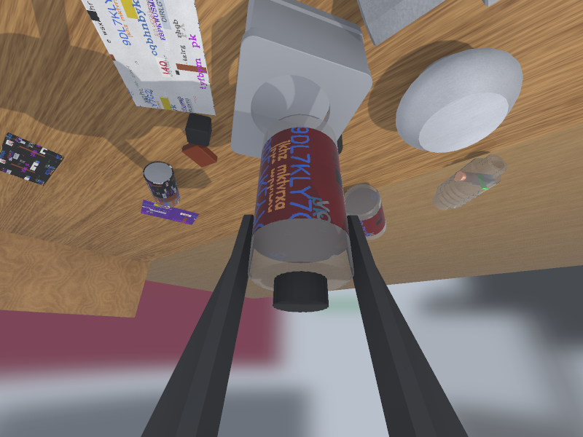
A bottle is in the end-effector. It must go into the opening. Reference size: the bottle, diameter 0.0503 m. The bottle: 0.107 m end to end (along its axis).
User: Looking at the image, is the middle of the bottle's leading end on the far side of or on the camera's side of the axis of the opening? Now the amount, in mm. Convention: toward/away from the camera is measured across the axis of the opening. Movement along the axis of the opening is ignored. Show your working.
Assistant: Leading end at (299, 145), opening at (290, 113)
Gap along the axis ≈ 19.3 mm
Pushed straight in, it lands at (299, 125)
Its miss has a component of 11.5 px away from the camera
Scale that way ≈ 1.16 px/mm
Offset = 11.5 / 1.16 = 9.9 mm
Final answer: Far side, 9.9 mm

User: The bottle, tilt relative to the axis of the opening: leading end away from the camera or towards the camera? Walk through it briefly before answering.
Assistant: If it were straight, the bottle would be seen about 46° from end-on
It's seen about 40° from end-on
Its back end leans 46 - 40 = 6° towards the camera, so its leading end points away from the camera
Final answer: Away

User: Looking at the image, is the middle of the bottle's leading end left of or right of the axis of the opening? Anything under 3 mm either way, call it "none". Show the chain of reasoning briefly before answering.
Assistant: Leading end at (299, 145), opening at (290, 113)
Gap along the axis ≈ 19.3 mm
Pushed straight in, it lands at (299, 125)
Its miss has a component of 9.2 px right
Scale that way ≈ 1.42 px/mm
Offset = 9.2 / 1.42 = 6.5 mm
Final answer: Right

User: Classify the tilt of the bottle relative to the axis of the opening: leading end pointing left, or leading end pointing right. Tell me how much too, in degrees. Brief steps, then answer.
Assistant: Leading end at (299, 145)
50 mm back along its center line: (300, 204)
If it were straight, that would be at (299, 209)
The difference has a component of 0.1 px left
At about 1.71 px/mm, that's 0.1 / 1.71 = 0.1 mm
Its back end leans asin(0.1 / 50) = 0° that way
Final answer: 0 deg
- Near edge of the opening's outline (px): (289, 75)
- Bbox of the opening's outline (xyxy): [250, 75, 330, 142]
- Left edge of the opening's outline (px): (251, 113)
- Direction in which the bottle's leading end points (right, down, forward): [0.01, -0.85, 0.53]
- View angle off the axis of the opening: 40 deg
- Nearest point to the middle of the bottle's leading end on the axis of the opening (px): (290, 134)
